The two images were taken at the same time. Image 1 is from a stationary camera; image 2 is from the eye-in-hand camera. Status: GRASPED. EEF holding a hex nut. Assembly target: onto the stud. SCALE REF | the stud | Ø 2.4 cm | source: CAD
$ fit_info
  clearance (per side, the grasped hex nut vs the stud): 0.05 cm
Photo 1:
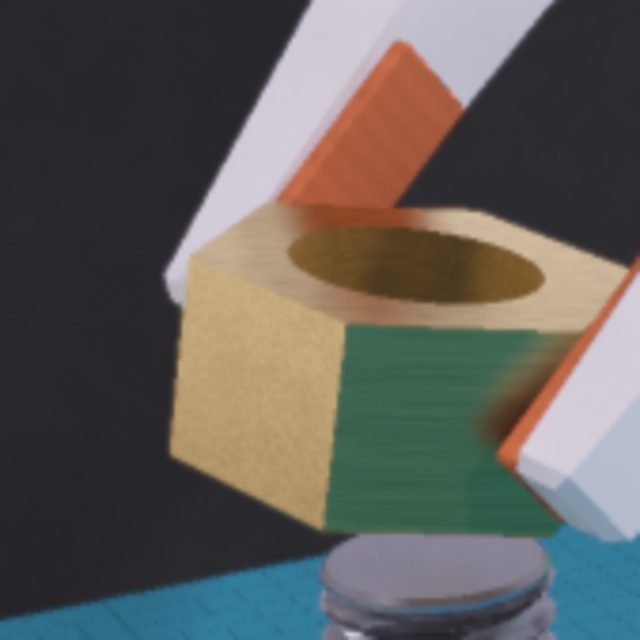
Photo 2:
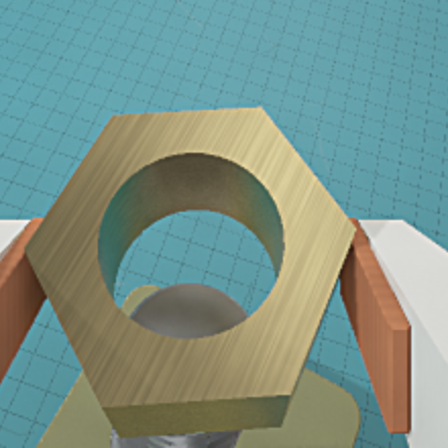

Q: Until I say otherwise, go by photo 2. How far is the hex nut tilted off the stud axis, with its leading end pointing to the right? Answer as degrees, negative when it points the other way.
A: +5
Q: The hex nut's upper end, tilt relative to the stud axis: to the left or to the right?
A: Left
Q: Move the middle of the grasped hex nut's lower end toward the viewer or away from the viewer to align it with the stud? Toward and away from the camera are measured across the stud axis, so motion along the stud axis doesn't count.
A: Toward
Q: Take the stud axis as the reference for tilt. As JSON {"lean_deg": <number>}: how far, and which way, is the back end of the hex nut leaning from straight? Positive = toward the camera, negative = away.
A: {"lean_deg": 8}
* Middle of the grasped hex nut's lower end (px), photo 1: (392, 462)
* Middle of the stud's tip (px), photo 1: (434, 558)
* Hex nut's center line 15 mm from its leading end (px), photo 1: (409, 317)
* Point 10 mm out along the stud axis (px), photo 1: (428, 463)
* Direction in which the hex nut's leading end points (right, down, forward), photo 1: [-0.09, 0.94, 0.32]
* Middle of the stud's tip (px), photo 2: (190, 351)
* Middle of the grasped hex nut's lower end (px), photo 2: (195, 288)
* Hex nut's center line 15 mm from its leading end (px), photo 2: (192, 253)
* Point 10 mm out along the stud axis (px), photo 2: (196, 325)
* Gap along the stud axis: 11.5 mm
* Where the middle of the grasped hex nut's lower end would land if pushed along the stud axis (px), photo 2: (189, 320)
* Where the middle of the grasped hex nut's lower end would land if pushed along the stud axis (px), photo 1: (399, 572)
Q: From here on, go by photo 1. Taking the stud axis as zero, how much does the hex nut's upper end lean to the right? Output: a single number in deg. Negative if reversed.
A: +10
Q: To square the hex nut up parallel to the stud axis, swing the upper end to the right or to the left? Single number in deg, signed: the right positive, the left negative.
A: -10
